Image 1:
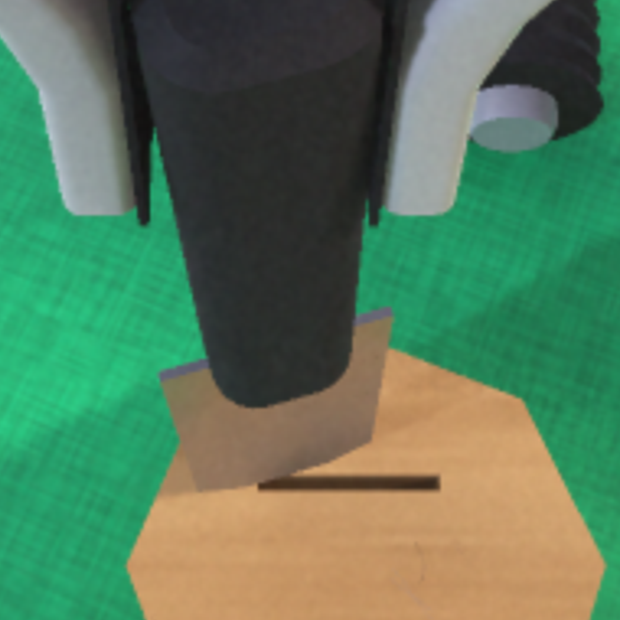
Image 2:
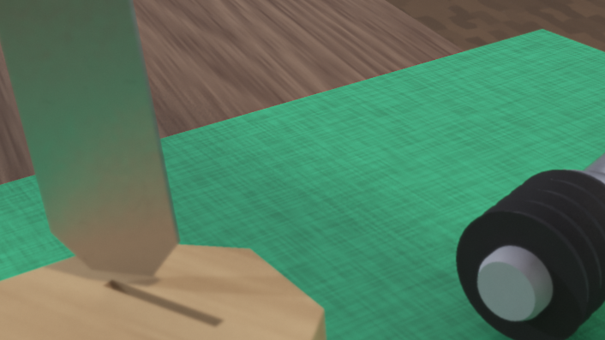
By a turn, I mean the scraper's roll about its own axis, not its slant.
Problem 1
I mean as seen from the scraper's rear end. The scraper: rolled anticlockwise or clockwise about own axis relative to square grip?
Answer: Anticlockwise
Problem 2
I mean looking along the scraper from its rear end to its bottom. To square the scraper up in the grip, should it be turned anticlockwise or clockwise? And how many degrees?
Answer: Clockwise, 16 degrees
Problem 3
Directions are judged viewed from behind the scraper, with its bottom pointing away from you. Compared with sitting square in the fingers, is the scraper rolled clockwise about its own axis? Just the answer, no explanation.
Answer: No
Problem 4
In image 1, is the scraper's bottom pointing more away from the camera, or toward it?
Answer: Away
